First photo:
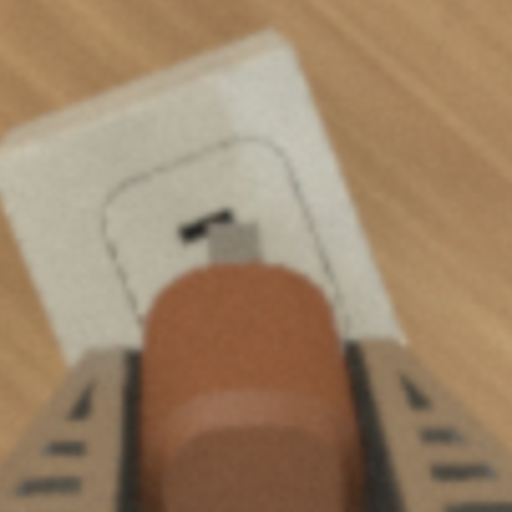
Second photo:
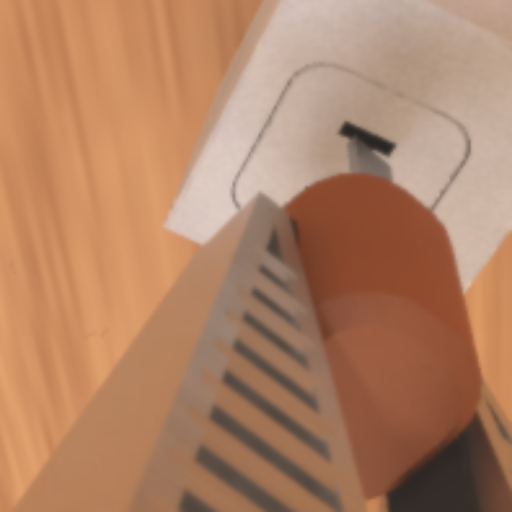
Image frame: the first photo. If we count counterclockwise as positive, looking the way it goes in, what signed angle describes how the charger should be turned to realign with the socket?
19°
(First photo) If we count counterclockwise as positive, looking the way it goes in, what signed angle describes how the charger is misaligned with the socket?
-19°
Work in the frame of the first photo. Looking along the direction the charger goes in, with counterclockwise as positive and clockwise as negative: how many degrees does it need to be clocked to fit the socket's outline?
19°
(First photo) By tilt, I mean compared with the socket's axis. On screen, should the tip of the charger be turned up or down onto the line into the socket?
down
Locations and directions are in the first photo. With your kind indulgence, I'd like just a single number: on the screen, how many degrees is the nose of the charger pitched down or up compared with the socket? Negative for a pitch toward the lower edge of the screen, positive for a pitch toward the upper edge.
+17°
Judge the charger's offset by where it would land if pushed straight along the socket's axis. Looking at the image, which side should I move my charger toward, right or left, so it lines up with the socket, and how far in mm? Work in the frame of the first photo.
Left, 0.8 mm
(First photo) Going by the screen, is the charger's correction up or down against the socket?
The correction is down on the screen.
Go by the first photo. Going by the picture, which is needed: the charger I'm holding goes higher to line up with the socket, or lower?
lower
